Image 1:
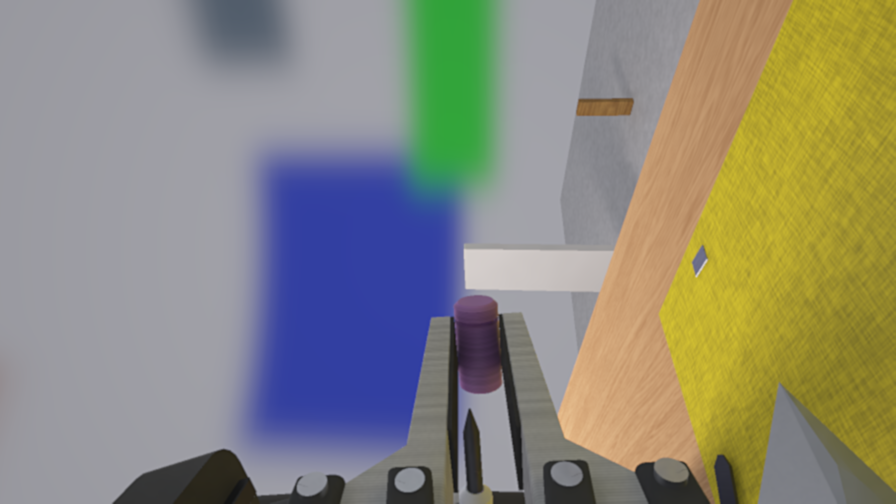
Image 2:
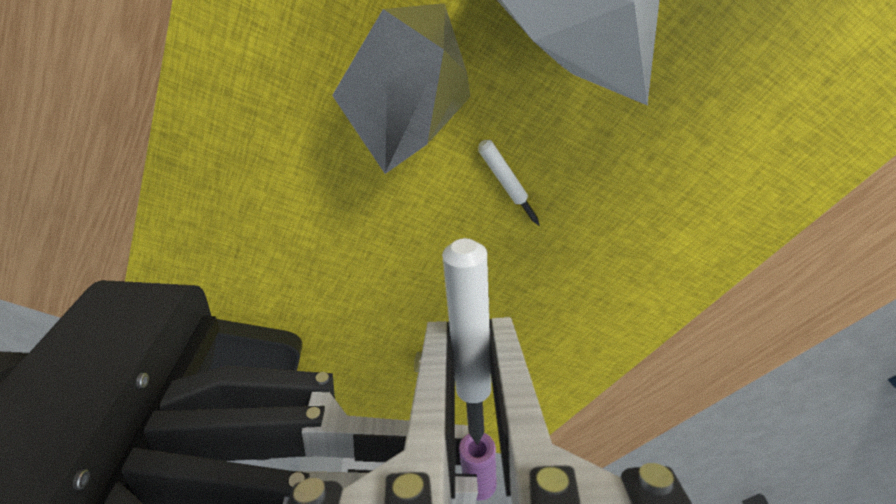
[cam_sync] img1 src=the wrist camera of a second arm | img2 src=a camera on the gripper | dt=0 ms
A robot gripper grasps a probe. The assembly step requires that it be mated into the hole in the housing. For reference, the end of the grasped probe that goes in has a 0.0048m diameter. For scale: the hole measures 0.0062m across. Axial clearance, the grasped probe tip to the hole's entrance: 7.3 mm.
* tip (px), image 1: (469, 408)
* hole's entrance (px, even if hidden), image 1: (481, 384)
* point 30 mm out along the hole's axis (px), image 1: (487, 480)
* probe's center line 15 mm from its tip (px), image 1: (472, 456)
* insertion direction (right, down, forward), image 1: [-0.08, -0.97, -0.21]
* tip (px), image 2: (477, 444)
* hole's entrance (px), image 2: (477, 446)
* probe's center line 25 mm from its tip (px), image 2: (473, 393)
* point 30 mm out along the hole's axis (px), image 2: (472, 387)
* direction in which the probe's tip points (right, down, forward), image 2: [0.08, 0.80, 0.59]
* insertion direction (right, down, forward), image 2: [0.08, 0.81, 0.59]
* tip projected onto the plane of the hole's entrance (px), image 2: (478, 457)
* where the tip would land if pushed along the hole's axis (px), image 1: (467, 384)
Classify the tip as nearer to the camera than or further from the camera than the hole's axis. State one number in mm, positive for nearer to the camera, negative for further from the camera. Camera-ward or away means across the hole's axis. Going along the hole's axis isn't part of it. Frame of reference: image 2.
3.6
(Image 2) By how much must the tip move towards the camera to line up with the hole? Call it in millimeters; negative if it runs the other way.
-3.6
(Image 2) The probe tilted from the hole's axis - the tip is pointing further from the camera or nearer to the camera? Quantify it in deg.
0°
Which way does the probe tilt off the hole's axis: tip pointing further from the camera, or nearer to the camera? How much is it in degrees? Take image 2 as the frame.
0°
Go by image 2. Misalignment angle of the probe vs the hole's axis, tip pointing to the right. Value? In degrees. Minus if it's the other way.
0
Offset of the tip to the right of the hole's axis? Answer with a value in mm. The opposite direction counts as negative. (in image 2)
0.1
